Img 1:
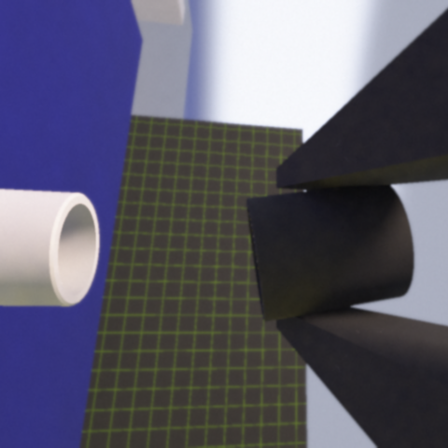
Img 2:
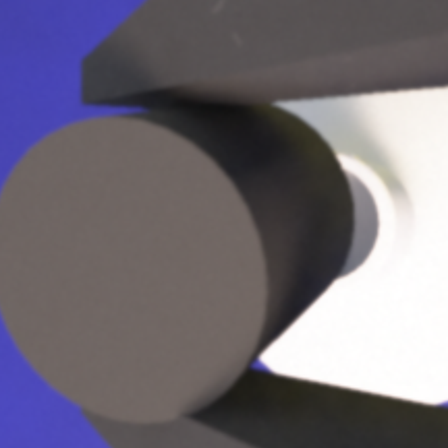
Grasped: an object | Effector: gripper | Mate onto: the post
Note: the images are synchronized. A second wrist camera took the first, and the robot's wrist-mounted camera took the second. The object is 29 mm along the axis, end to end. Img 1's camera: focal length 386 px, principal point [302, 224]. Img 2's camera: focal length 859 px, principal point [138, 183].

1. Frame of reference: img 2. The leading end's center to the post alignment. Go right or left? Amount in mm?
0.2 mm left

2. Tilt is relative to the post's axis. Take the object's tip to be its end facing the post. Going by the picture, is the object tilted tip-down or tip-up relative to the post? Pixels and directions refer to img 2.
tip-up

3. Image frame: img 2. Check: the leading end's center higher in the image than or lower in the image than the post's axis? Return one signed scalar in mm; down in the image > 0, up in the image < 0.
-1.1

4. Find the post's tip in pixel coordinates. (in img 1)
[79, 249]

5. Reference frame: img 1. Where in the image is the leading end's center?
[254, 259]

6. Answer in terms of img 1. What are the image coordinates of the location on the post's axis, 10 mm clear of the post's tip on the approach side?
[134, 250]

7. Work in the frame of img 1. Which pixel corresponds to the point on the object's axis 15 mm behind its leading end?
[325, 248]

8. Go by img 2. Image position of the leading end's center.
[240, 212]

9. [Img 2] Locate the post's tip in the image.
[318, 222]

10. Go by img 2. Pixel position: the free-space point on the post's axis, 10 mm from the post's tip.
[299, 222]

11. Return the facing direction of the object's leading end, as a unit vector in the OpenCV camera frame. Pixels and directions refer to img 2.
[0.45, -0.14, 0.88]

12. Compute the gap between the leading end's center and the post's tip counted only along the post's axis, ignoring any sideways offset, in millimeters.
33.6

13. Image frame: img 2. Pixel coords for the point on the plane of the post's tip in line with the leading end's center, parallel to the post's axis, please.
[319, 215]

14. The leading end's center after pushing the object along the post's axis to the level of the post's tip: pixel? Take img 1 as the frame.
[78, 254]
